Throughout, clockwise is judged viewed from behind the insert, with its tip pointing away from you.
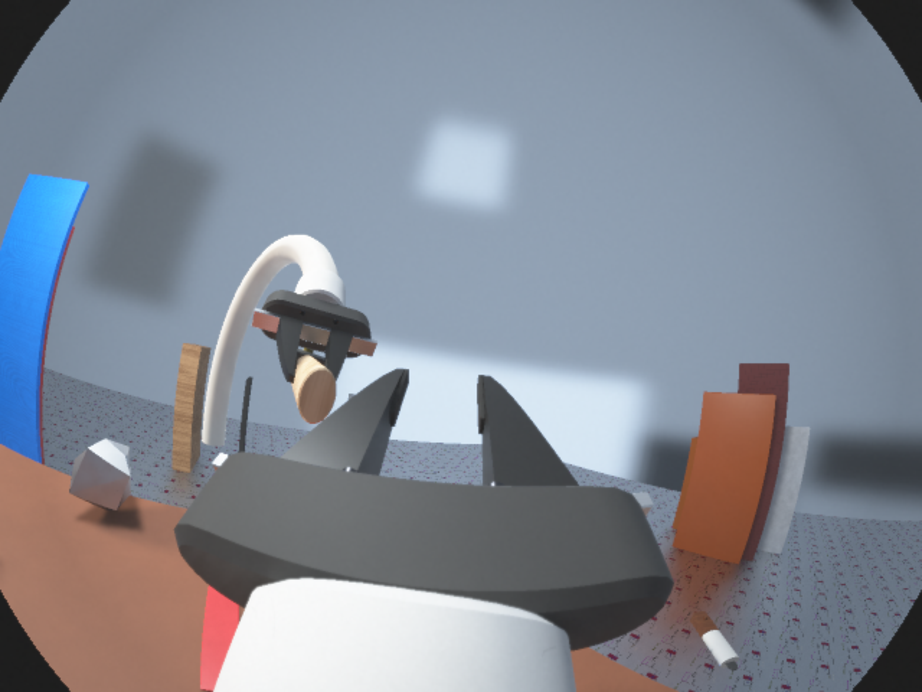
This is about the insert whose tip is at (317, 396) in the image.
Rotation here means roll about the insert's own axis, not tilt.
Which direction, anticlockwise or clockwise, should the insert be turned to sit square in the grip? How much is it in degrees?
clockwise, 4 deg
